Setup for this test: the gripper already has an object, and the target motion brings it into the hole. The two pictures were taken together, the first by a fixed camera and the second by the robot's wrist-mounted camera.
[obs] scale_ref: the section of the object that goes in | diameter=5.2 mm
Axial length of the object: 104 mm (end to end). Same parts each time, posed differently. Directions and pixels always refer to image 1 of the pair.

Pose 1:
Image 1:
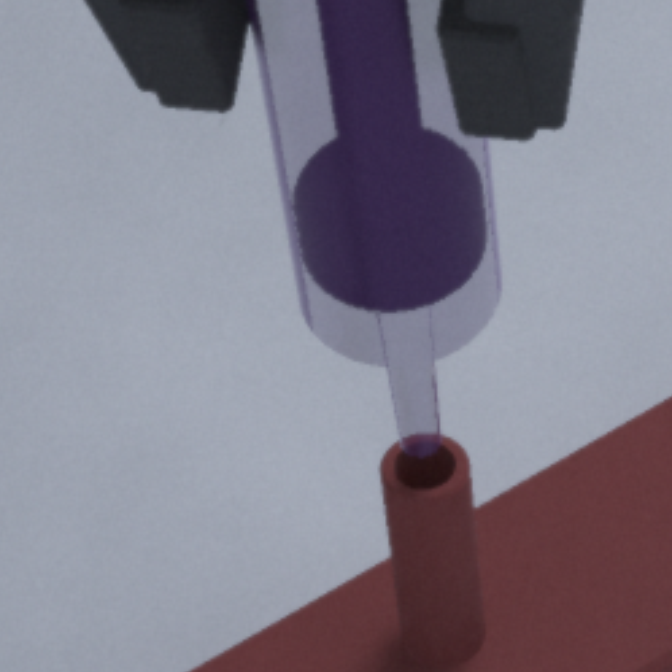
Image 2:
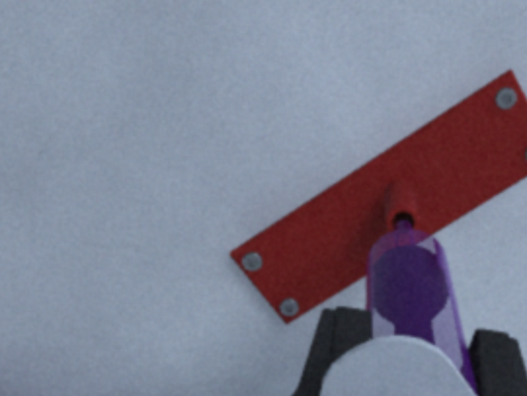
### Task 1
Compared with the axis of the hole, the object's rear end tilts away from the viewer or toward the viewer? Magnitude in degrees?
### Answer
Toward, 3.5°
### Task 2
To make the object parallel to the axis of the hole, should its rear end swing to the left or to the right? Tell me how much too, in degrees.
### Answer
Right, 0.7°
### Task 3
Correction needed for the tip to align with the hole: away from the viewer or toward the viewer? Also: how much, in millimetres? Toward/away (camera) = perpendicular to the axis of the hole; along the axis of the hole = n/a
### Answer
0.0 mm

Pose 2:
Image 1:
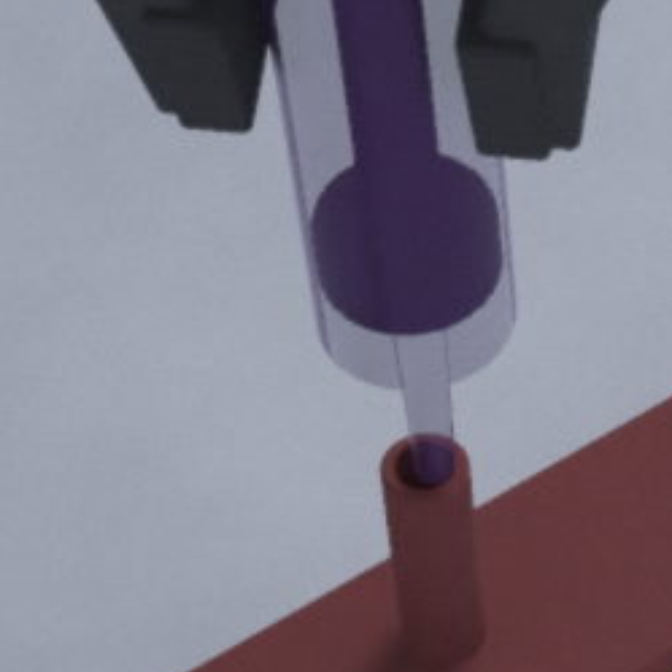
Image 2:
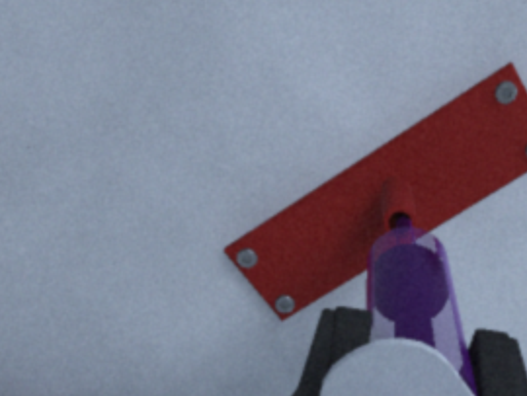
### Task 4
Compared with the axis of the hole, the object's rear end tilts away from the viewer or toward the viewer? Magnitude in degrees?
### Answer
Toward, 2.1°
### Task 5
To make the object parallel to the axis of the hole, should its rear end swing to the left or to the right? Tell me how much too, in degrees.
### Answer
Right, 0.6°
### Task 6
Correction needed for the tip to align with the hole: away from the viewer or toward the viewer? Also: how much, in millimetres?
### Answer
Away, 0.6 mm

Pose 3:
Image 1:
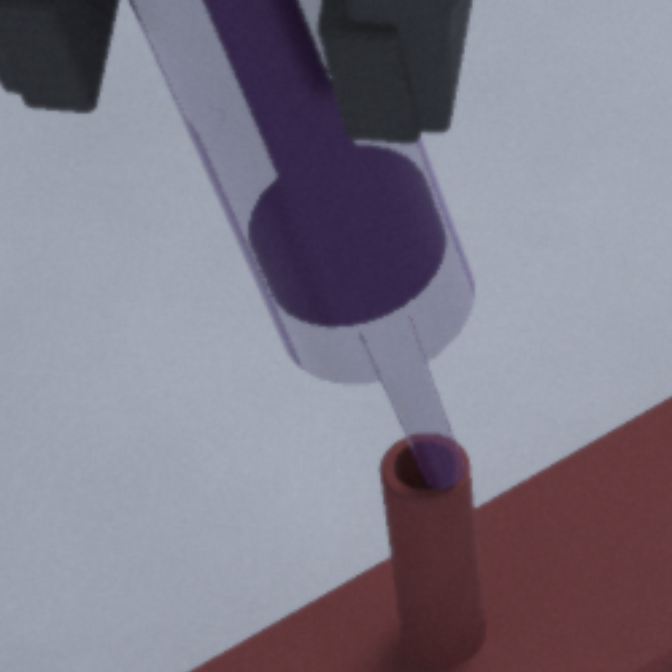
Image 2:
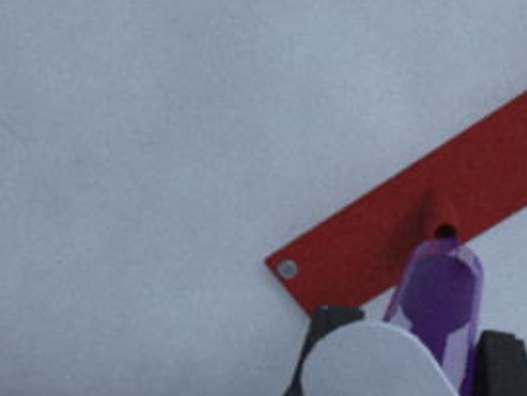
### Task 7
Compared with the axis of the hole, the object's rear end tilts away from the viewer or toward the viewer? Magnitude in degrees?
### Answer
Away, 2.6°
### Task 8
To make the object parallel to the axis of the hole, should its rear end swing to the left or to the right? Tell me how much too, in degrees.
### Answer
Right, 10.9°
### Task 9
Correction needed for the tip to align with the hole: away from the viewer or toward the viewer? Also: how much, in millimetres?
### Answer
Away, 1.9 mm

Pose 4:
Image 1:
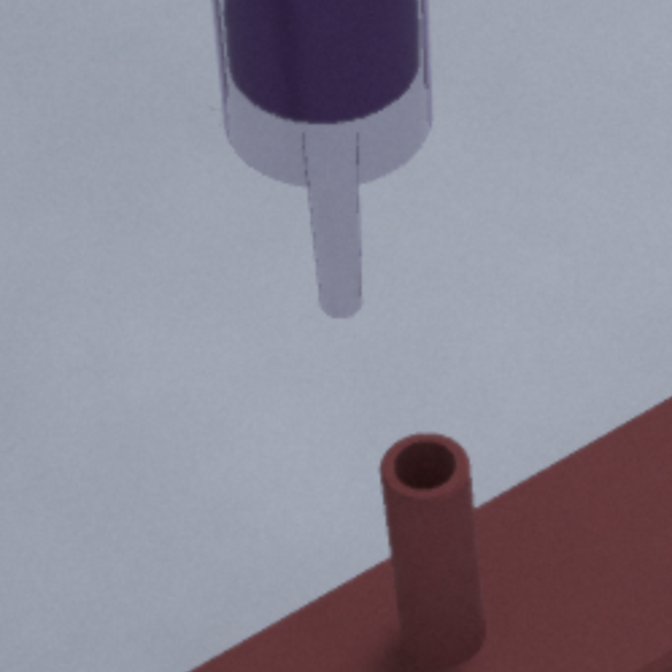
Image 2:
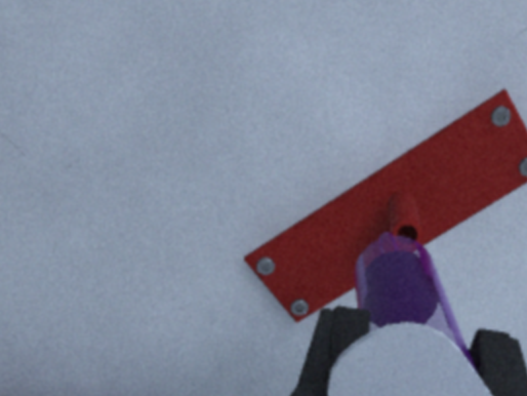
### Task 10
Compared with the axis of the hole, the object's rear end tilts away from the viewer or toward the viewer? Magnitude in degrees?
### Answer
Away, 1.9°
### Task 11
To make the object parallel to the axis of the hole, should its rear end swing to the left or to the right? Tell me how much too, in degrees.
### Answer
Left, 2.6°
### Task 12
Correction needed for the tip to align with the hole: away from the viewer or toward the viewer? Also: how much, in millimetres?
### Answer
Toward, 6.5 mm
